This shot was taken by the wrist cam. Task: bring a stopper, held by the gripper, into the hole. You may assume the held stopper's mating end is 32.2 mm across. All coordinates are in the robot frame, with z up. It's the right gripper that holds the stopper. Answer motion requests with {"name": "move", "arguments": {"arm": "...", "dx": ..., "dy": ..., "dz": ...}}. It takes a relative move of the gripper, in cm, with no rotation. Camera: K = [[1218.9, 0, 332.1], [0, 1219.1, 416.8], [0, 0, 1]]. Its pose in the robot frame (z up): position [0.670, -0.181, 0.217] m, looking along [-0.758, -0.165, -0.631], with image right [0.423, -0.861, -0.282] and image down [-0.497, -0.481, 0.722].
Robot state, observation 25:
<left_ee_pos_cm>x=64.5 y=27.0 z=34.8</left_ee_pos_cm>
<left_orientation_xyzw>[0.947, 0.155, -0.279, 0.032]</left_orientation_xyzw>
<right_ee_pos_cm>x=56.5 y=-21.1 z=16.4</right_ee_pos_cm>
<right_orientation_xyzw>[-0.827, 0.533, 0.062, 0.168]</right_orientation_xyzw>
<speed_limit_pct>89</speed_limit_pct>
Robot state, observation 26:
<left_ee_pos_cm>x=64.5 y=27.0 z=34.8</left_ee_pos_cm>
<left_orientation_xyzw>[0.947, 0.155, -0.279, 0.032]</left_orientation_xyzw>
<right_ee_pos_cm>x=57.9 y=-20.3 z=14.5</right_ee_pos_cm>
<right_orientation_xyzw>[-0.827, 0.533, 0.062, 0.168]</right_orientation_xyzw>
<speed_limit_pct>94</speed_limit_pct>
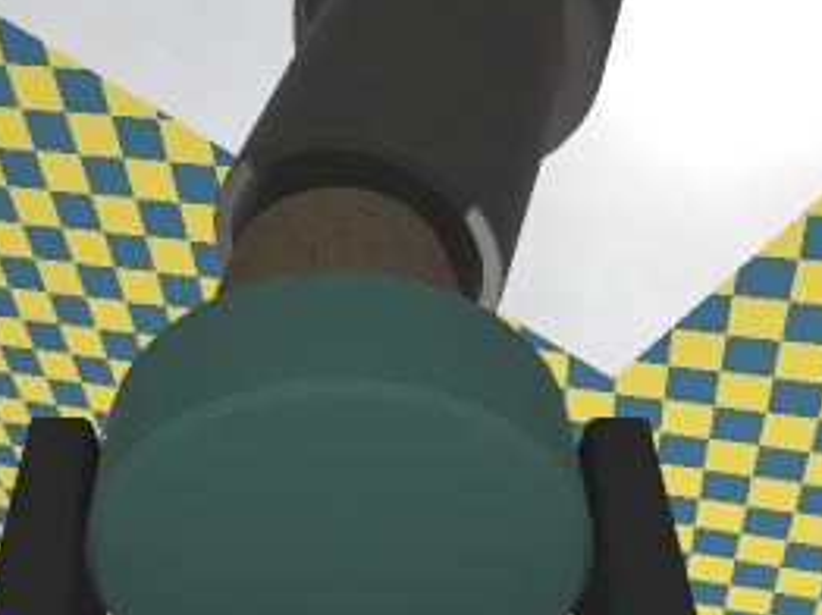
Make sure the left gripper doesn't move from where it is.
{"name": "move", "arguments": {"arm": "left", "dx": 0.0, "dy": 0.0, "dz": 0.0}}

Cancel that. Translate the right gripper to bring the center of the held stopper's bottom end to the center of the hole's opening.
{"name": "move", "arguments": {"arm": "right", "dx": -0.5, "dy": -0.2, "dz": -1.0}}

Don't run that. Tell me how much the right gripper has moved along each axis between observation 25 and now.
x=1.4 y=0.8 z=-1.9
